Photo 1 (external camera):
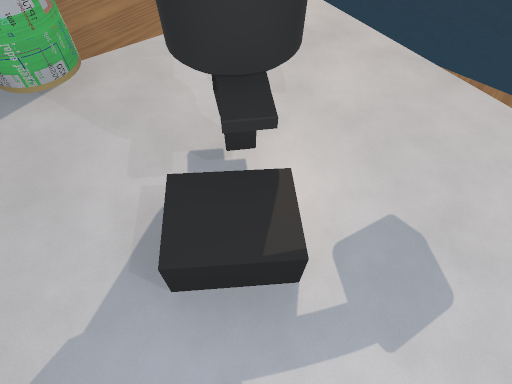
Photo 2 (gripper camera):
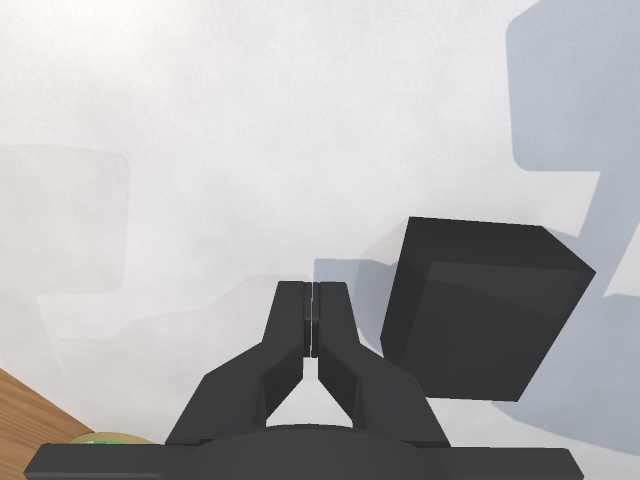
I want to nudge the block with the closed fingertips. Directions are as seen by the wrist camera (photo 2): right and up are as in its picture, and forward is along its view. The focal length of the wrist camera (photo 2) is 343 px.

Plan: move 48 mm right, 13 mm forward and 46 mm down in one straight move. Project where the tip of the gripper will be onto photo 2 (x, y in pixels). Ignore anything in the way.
[437, 414]

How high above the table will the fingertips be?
34 mm

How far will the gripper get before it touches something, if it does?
About 30 mm
